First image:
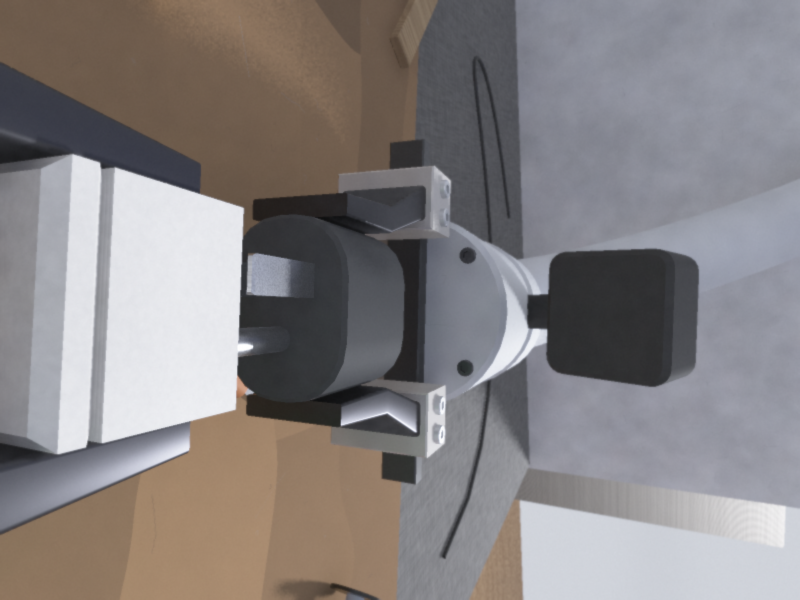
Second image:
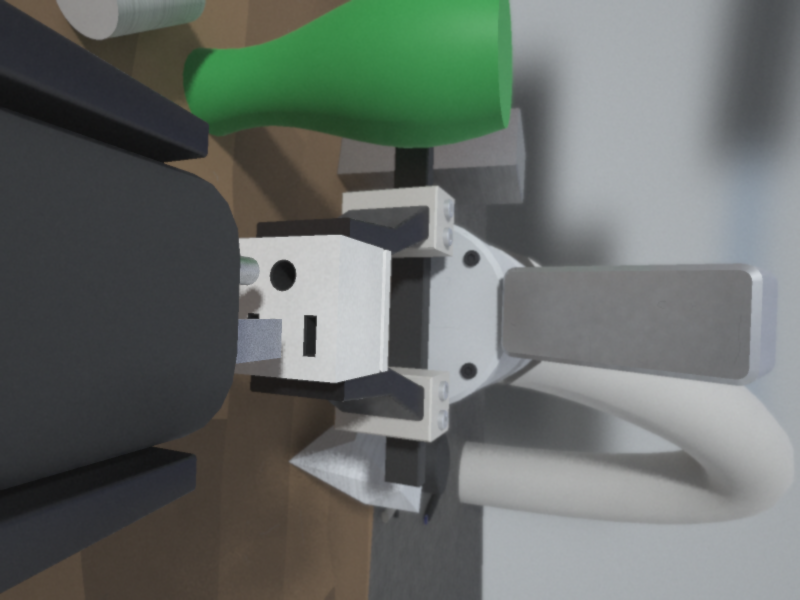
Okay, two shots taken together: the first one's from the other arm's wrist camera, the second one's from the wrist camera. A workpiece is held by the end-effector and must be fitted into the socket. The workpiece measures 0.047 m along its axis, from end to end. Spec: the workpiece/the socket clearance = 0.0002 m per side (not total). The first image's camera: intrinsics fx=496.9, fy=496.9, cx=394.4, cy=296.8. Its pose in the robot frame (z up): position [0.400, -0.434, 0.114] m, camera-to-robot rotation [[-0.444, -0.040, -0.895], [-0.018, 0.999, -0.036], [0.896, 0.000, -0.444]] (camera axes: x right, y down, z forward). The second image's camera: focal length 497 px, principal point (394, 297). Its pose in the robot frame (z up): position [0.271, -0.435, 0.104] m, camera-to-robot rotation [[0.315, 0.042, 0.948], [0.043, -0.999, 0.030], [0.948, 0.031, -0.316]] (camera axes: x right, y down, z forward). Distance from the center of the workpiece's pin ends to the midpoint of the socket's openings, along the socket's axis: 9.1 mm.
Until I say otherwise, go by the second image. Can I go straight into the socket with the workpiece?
Yes. It's lined up and straight, so slide it straight in.
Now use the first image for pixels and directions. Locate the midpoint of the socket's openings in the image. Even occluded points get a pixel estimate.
(170, 306)
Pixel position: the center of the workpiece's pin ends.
(215, 306)
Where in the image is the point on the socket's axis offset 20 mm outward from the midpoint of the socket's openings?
(260, 308)
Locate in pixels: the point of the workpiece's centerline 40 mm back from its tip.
(338, 308)
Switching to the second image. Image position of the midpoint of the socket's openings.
(281, 306)
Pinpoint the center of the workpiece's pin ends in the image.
(248, 305)
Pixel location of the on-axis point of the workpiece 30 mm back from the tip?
(75, 301)
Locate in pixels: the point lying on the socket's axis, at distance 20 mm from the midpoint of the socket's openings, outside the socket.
(201, 303)
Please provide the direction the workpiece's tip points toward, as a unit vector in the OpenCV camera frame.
[0.39, 0.03, 0.92]
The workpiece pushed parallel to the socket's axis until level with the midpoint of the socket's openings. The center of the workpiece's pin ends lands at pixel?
(280, 307)
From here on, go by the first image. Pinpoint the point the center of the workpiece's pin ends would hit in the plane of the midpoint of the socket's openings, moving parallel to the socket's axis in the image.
(169, 305)
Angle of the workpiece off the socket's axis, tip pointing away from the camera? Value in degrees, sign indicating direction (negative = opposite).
0
